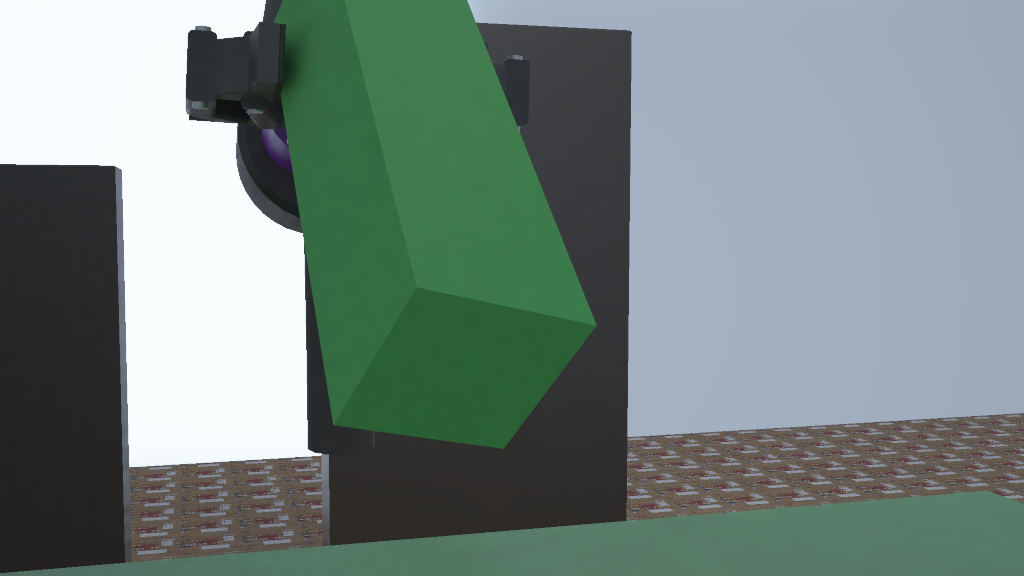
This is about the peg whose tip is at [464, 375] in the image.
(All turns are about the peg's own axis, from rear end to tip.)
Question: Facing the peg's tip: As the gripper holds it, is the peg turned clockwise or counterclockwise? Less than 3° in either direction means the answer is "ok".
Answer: Clockwise
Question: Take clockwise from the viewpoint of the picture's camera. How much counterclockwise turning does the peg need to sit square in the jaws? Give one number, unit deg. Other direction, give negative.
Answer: 16.9
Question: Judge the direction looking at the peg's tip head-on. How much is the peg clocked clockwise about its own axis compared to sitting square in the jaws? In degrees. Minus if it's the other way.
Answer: 16.9
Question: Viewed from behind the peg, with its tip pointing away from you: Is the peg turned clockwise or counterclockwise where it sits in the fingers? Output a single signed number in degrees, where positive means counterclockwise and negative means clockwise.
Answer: 16.9
